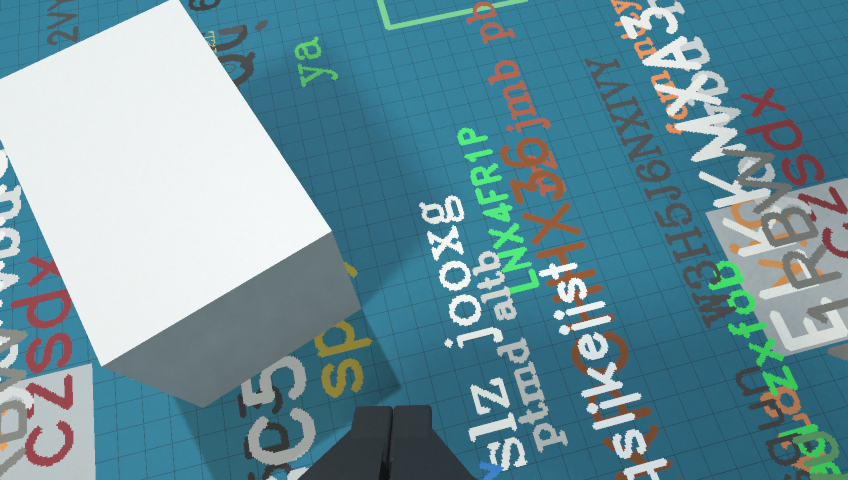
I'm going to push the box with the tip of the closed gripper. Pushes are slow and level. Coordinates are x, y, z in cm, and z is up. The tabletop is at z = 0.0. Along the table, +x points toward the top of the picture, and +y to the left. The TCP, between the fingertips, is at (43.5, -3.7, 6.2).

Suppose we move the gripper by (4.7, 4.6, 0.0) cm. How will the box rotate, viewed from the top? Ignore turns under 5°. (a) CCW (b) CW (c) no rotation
c

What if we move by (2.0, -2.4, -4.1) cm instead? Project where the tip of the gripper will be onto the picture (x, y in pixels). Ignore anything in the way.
(476, 371)
